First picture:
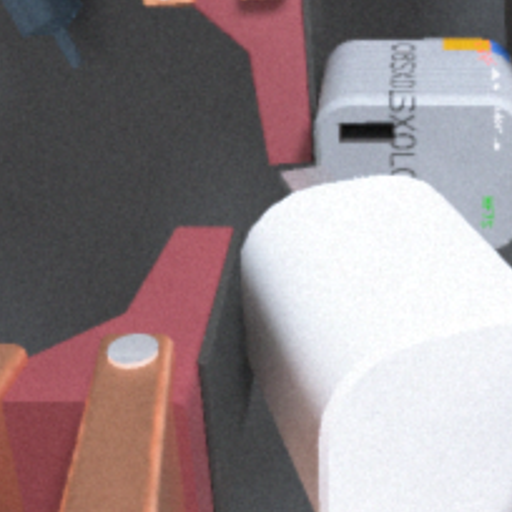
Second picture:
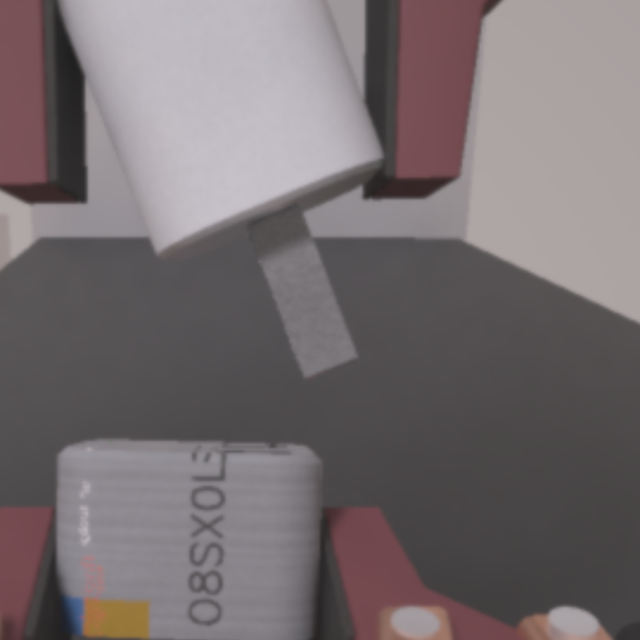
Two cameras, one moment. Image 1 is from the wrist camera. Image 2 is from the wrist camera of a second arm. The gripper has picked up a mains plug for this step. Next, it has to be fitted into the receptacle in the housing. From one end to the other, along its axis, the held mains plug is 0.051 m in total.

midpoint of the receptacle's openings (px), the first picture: [367, 170]
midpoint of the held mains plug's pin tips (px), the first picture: [302, 214]
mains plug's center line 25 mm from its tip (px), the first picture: [365, 308]
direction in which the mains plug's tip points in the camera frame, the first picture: [-0.34, -0.38, 0.86]
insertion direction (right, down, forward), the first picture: [0.05, -0.49, 0.87]
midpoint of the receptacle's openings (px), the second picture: [254, 449]
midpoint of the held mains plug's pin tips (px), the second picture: [328, 366]
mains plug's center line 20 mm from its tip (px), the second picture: [267, 207]
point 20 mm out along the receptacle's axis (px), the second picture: [258, 281]
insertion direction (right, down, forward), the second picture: [-0.02, 1.00, 0.06]
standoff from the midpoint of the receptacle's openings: 10.1 mm
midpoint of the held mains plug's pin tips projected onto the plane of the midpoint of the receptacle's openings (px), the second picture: [325, 450]
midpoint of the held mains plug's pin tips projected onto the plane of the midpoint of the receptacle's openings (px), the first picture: [309, 175]
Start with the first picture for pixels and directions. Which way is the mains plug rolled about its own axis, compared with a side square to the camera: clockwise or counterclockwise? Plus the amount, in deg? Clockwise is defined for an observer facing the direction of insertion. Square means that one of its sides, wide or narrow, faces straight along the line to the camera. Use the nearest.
28° clockwise
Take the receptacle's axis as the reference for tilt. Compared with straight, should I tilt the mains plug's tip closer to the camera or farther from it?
Closer to the camera.
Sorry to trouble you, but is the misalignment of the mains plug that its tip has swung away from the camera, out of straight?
Yes
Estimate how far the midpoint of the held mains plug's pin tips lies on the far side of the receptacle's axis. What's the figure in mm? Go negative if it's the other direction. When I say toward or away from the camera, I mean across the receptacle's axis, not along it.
2.1
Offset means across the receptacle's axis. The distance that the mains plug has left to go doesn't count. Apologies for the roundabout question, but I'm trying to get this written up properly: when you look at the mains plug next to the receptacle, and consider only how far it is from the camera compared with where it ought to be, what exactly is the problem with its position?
It's too far from the camera
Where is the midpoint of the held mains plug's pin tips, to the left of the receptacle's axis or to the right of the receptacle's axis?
left
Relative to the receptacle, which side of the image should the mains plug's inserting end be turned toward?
Right
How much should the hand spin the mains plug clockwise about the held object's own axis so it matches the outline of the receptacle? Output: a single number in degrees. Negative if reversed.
-2
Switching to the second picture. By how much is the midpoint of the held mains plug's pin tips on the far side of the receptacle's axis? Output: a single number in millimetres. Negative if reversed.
1.3
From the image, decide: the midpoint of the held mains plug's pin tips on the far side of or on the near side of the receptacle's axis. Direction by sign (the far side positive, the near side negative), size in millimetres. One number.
1.3
